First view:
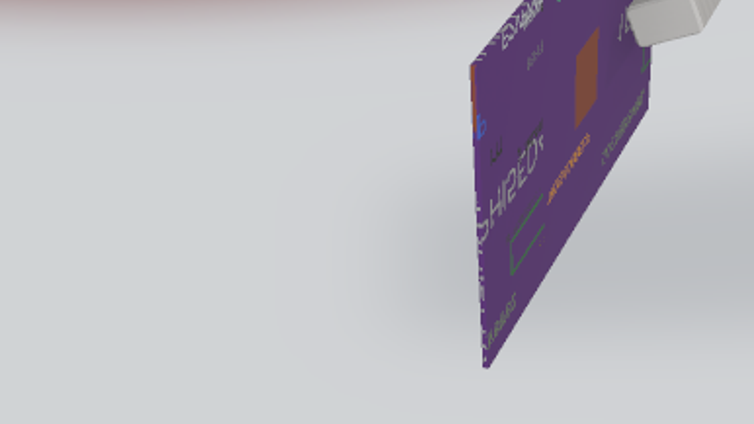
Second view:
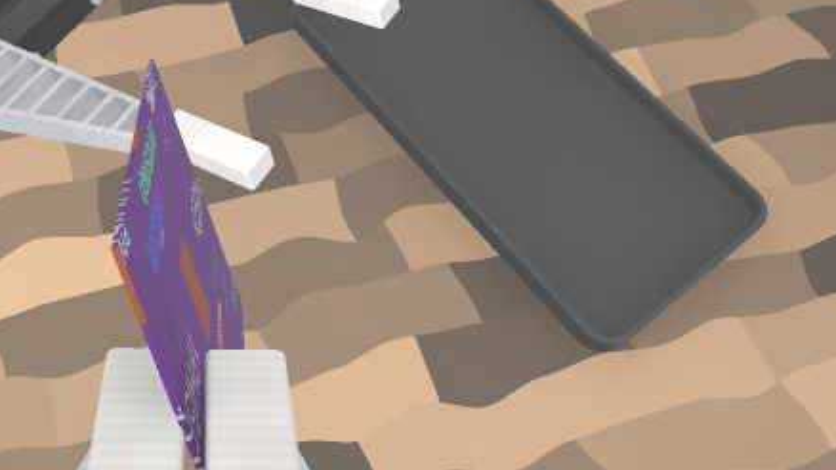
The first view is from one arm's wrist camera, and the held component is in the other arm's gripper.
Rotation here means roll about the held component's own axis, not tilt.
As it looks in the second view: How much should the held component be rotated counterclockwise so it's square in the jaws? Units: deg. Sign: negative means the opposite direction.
-20
